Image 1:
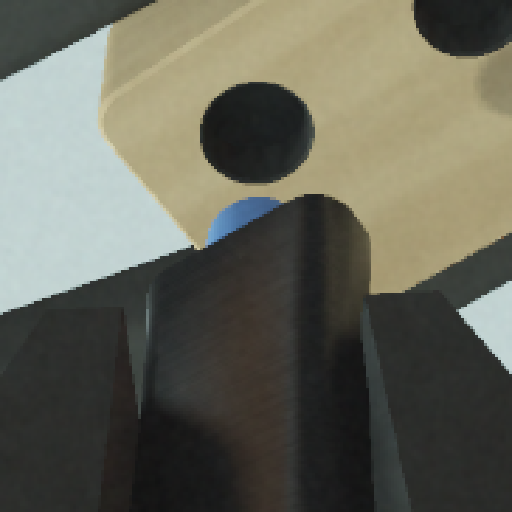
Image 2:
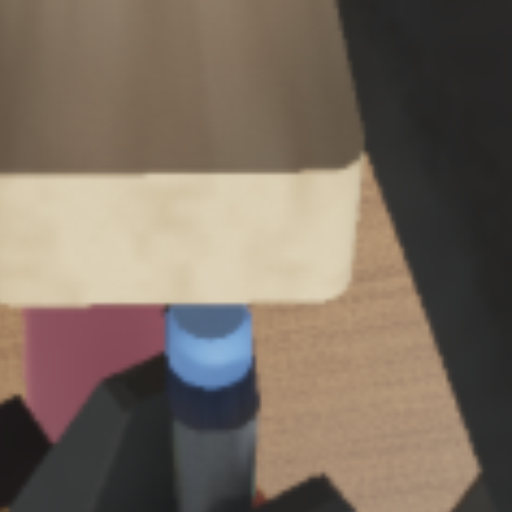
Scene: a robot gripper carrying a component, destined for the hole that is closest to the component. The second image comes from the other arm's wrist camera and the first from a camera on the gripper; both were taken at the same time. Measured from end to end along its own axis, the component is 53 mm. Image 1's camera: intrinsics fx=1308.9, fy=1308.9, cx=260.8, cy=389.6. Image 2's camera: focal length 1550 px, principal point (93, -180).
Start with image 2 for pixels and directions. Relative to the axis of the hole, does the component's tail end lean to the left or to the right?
Right
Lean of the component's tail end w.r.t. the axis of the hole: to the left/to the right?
Right
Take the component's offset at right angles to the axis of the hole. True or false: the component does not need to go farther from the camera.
False
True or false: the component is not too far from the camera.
True
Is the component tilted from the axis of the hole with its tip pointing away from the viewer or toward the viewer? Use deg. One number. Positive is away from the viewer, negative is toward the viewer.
+3
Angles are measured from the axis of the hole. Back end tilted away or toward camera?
toward
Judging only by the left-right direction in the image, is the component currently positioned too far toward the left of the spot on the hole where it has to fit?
Yes
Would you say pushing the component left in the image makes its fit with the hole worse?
Yes
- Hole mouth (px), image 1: (257, 134)
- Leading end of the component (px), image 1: (259, 233)
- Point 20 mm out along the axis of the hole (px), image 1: (267, 264)
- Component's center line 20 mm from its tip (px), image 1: (252, 392)
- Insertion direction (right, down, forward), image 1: [-0.04, -0.64, 0.77]
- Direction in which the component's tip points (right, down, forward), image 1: [0.02, -0.64, 0.77]
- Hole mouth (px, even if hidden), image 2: (227, 206)
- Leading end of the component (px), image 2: (209, 311)
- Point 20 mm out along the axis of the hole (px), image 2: (220, 348)
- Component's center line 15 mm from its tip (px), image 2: (211, 416)
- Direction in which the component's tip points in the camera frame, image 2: [-0.05, -0.87, -0.50]
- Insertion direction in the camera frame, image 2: [-0.02, -0.84, -0.54]
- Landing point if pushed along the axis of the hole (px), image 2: (213, 216)
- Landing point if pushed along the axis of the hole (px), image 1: (253, 153)
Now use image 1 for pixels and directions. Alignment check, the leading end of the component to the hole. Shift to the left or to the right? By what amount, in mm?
0.4 mm right
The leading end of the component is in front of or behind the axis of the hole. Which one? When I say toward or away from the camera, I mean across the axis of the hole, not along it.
Behind
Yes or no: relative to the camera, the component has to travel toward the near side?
Yes
